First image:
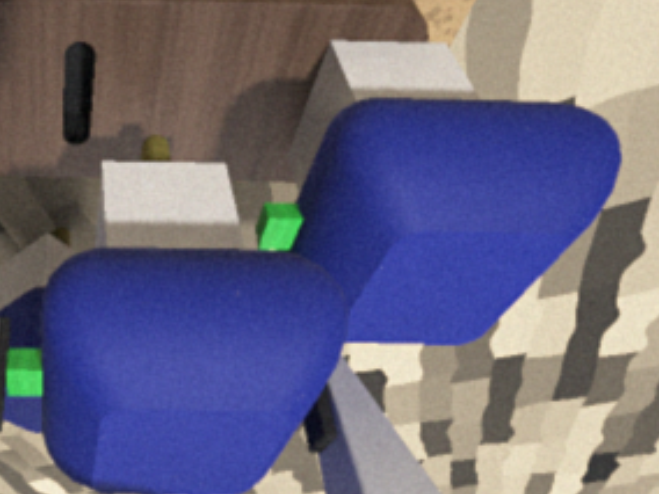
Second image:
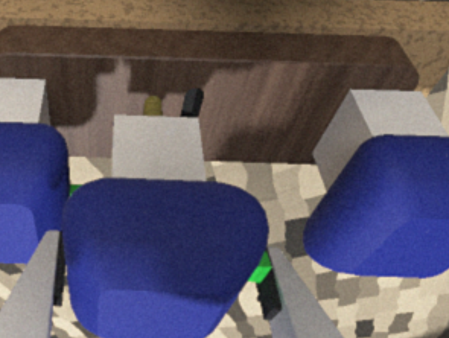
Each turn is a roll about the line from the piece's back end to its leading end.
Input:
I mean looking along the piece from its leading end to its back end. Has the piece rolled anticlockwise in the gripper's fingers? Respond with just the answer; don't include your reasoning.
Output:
no
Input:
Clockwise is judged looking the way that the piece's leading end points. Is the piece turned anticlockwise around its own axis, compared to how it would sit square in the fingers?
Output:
yes
